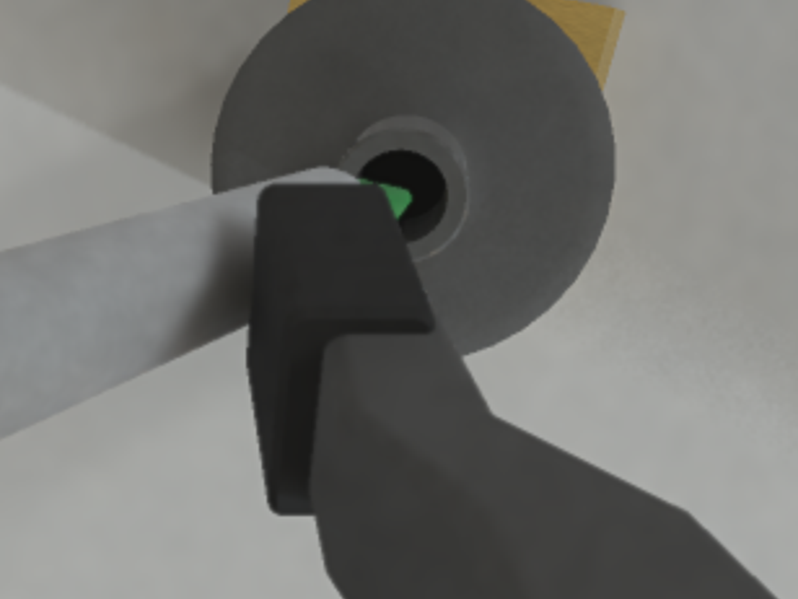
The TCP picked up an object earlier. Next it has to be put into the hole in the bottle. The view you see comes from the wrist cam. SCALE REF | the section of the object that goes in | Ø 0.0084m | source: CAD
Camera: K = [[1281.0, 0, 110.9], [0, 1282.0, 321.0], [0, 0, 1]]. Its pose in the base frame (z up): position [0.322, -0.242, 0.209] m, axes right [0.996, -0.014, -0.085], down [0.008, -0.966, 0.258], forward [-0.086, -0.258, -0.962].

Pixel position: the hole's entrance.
(399, 197)
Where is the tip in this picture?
(402, 197)
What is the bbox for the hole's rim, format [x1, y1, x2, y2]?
[351, 149, 447, 243]
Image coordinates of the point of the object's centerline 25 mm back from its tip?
(290, 238)
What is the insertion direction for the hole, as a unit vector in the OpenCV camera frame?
[0.25, -0.22, 0.94]
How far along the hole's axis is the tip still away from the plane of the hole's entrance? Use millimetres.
Can't tell exactly from nearly end-on: about 0 to 11 mm. A side view would help.
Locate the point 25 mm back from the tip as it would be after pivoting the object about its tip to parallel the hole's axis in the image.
(391, 241)
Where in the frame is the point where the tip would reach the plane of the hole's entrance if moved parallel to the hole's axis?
(404, 189)
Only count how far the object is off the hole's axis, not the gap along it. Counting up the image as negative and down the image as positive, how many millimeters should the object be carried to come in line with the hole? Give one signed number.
+0.7 mm
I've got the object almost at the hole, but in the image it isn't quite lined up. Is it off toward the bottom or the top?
top
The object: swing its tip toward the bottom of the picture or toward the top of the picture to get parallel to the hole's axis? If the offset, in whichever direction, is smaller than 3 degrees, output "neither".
neither
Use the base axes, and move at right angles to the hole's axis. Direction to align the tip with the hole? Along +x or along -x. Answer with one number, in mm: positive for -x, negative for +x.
0.4
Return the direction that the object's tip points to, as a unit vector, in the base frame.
[0.46, -0.02, -0.89]
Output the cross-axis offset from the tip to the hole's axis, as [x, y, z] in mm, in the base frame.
[-0.4, -0.7, 0.0]
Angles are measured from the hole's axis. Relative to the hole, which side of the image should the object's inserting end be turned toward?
Left
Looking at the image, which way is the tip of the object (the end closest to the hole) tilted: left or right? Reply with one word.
right
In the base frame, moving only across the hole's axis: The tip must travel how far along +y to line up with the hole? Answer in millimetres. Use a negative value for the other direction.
-0.7
